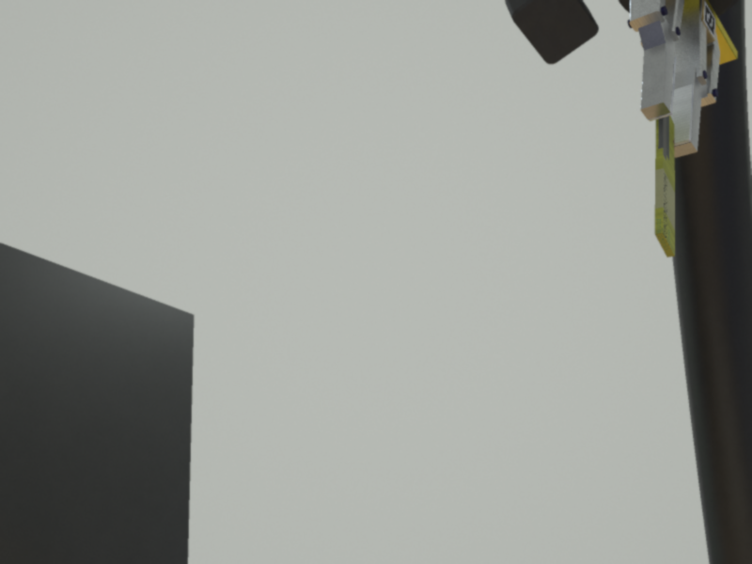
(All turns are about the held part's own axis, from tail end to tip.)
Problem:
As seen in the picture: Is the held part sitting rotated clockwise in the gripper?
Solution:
Yes
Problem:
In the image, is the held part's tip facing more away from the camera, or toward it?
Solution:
Toward
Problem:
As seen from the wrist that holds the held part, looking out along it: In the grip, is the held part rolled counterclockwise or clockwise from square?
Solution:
Counterclockwise
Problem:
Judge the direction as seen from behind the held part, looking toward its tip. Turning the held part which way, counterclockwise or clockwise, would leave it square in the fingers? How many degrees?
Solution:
Clockwise, 8.0°
